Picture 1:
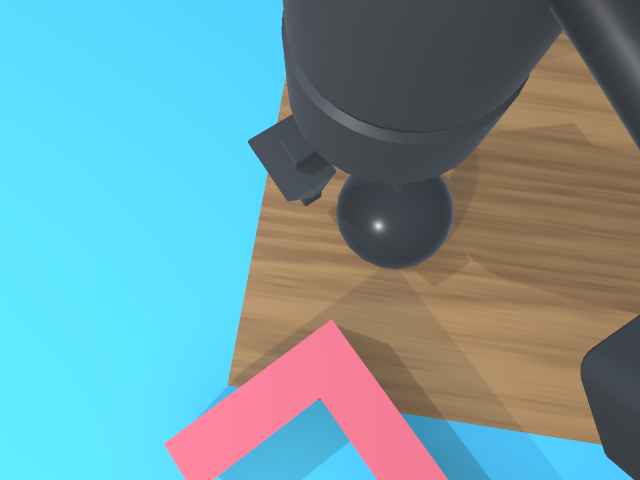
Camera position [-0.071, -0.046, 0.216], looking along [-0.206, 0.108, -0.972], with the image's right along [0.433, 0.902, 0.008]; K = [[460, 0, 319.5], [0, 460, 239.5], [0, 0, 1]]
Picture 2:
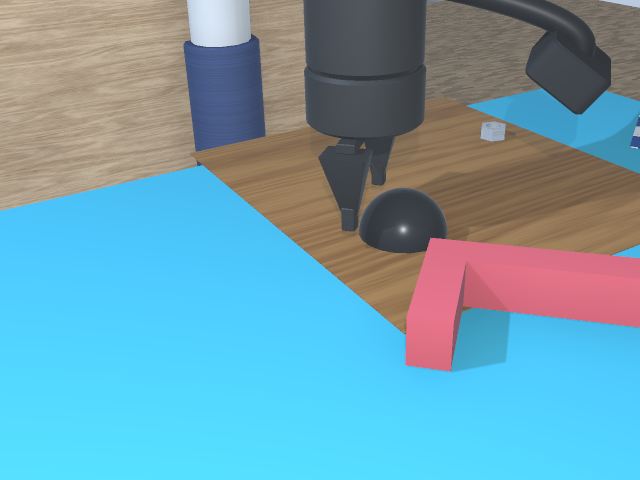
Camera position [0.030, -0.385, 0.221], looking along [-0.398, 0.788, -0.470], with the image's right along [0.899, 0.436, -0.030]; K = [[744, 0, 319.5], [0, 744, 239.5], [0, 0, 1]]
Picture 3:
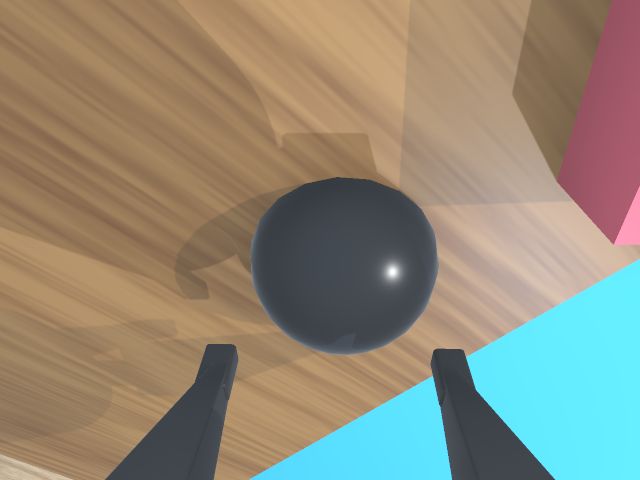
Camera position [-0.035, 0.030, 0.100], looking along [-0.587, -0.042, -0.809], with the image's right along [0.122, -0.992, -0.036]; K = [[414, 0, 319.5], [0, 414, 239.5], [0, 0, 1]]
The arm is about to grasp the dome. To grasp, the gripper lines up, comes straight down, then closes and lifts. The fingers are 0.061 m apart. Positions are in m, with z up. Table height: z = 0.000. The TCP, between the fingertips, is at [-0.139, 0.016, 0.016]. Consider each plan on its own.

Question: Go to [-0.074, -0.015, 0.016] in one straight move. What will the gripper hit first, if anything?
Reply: The dome

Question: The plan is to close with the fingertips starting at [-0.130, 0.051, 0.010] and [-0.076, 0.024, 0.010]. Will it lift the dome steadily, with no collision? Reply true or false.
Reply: false

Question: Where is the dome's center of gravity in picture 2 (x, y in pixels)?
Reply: [403, 217]

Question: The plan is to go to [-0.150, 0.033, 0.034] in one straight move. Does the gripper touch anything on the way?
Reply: No.

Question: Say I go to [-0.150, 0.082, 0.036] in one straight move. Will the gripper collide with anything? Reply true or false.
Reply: false

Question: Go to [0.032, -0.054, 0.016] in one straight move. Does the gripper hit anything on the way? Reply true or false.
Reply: true

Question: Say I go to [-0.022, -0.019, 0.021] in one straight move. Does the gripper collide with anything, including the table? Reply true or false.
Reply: true
